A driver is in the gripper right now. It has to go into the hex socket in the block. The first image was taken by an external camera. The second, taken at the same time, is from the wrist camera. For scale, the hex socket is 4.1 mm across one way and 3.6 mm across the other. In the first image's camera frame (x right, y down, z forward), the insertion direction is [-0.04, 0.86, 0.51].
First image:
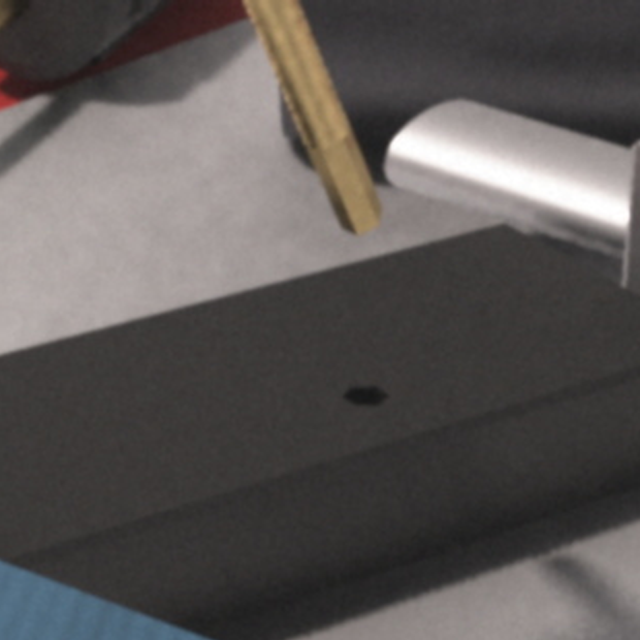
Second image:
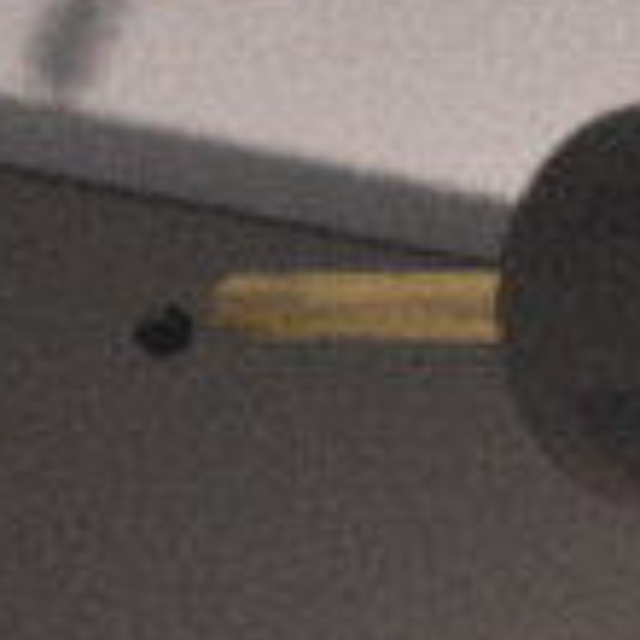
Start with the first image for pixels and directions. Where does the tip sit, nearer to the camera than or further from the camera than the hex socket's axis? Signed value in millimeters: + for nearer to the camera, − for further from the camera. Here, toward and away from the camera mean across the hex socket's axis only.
3.5
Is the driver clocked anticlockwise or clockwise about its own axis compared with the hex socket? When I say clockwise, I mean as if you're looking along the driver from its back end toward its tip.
anticlockwise
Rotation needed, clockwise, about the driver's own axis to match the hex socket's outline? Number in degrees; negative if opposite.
11
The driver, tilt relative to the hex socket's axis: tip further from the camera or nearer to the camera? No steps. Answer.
further
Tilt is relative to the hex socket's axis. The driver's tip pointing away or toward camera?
away
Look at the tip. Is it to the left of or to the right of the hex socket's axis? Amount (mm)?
left, 0.5 mm
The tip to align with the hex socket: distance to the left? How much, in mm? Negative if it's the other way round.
-0.5
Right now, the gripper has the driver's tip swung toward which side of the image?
Right
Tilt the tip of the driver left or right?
Left
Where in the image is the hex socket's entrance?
(365, 396)
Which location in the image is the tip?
(363, 220)
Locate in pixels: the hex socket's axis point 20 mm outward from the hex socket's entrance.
(370, 175)
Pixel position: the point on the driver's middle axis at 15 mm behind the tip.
(306, 85)
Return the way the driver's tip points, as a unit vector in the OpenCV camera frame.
[0.26, 0.59, 0.77]
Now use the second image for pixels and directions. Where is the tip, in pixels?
(233, 306)
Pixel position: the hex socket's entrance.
(164, 330)
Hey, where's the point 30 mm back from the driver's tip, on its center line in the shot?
(548, 306)
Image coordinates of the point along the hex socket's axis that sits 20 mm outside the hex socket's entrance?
(184, 342)
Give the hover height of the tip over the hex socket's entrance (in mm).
17.5 mm
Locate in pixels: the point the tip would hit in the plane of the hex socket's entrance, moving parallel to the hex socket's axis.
(211, 299)
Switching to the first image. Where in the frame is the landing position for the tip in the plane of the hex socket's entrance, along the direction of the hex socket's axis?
(359, 414)
